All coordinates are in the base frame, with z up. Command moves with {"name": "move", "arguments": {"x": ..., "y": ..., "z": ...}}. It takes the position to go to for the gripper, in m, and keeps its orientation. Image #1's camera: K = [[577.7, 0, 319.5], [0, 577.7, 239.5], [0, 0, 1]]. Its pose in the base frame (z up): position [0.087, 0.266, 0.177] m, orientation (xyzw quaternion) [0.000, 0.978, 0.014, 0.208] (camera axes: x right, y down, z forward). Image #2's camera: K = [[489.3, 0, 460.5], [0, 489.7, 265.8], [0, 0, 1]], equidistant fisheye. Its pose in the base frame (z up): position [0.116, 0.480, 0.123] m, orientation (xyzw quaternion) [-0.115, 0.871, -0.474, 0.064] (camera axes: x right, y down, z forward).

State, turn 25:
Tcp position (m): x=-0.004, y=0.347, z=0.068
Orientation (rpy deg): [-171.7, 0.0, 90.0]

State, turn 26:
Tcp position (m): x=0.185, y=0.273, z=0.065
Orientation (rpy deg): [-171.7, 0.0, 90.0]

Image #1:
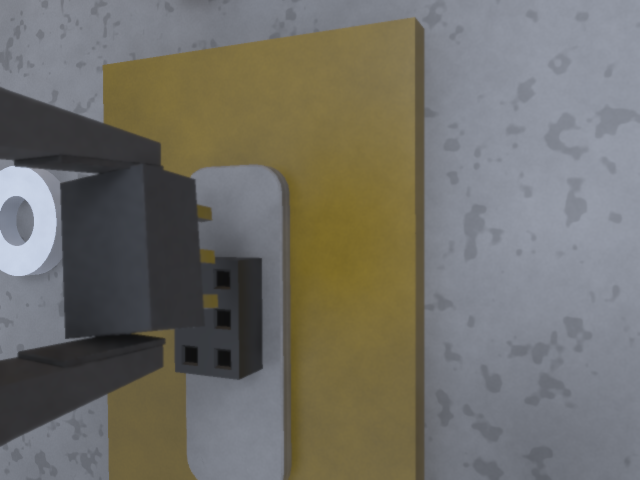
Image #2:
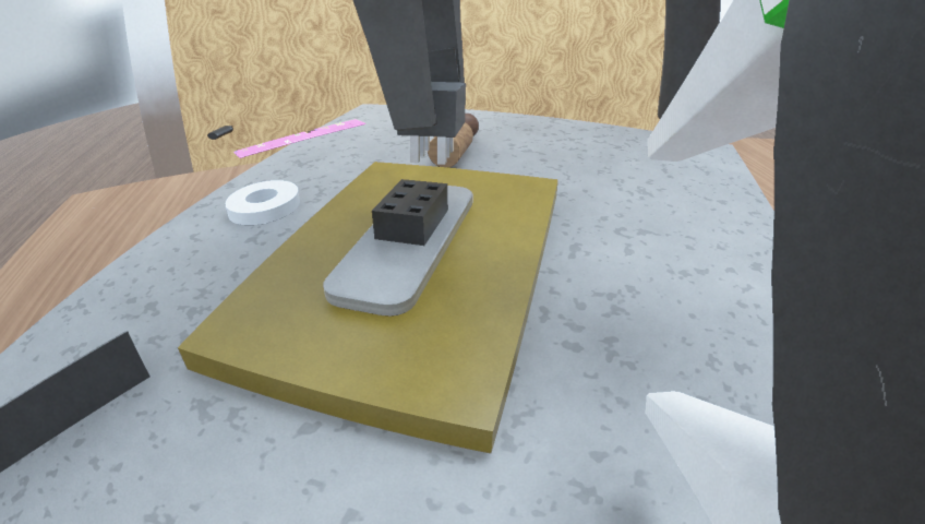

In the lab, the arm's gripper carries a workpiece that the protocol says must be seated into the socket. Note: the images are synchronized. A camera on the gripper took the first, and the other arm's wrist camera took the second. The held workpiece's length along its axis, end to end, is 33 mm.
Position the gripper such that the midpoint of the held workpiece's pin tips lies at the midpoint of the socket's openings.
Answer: {"name": "move", "arguments": {"x": 0.190, "y": 0.291, "z": 0.052}}
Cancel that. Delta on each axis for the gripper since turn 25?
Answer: x=0.189, y=-0.074, z=-0.003
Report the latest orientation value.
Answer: [-171.7, 0.0, 90.0]
